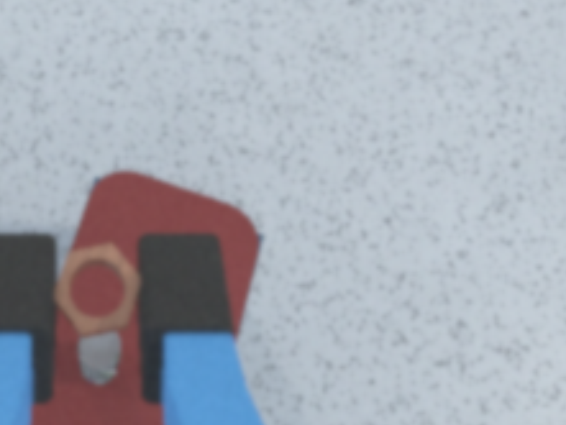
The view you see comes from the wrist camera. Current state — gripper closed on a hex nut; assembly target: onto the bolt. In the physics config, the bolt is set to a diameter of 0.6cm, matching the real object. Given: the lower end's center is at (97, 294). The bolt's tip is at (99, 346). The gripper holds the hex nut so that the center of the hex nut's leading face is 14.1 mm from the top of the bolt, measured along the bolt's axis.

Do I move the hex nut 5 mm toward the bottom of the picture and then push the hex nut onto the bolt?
Yes. It's already straight, so go ahead.
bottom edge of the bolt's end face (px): (99, 370)
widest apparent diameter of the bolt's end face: 46 px
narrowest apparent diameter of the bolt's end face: 42 px
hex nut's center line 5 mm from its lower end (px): (97, 287)
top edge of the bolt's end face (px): (99, 324)
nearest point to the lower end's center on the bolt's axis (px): (99, 333)
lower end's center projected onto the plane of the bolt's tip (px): (97, 310)
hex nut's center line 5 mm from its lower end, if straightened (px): (97, 287)
